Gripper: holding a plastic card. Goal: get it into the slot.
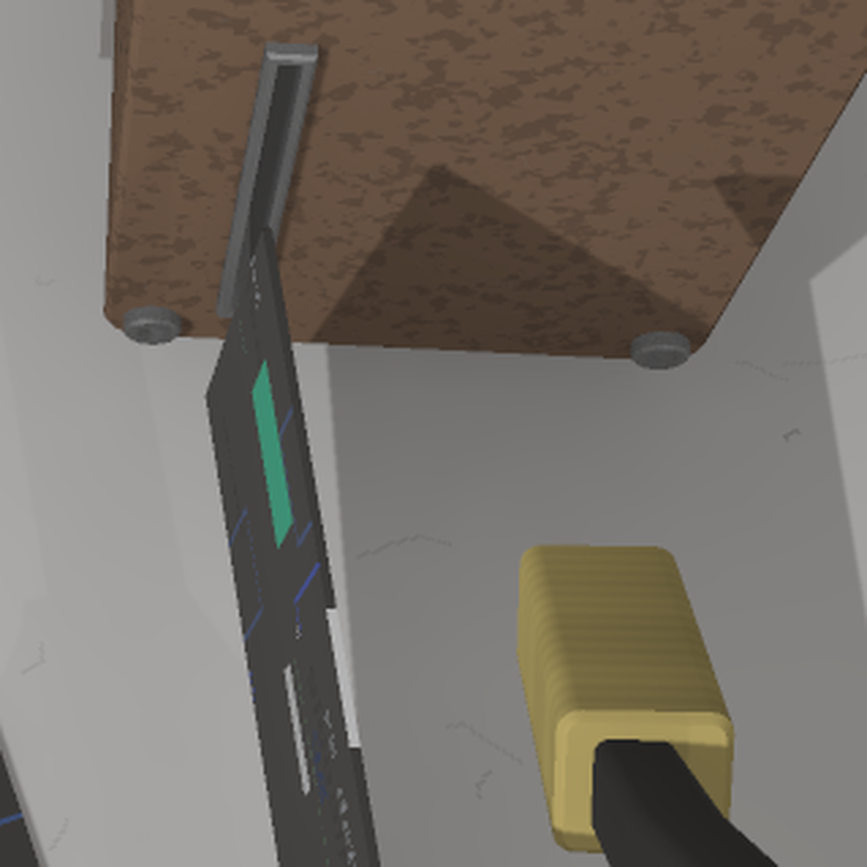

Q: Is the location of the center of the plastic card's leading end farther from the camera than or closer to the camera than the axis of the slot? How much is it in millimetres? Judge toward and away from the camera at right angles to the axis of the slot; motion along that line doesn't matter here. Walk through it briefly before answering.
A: Tip at (235, 318), slot at (262, 201)
Gap along the axis ≈ 13.0 mm
Pushed straight in, it lands at (236, 202)
Its miss has a component of 1.6 px farther from the camera
Scale that way ≈ 4.49 px/mm
Offset = 1.6 / 4.49 = 0.4 mm
Final answer: farther, 0.4 mm
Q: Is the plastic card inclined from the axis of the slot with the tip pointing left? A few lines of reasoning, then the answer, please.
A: Tip at (235, 318)
50 mm back along its center line: (318, 831)
If it were straight, that would be at (229, 823)
The difference has a component of 89.6 px right
At about 10.97 px/mm, that's 89.6 / 10.97 = 8.2 mm
Its tail end leans asin(8.2 / 50) = 9° that way, so its tip points left
Final answer: yes
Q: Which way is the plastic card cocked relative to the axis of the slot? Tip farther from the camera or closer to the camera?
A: closer
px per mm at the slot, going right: 9.8
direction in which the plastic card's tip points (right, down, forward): [-0.13, -0.91, 0.38]
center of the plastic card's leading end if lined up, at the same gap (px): (261, 317)
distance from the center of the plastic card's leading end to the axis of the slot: 2.7 mm
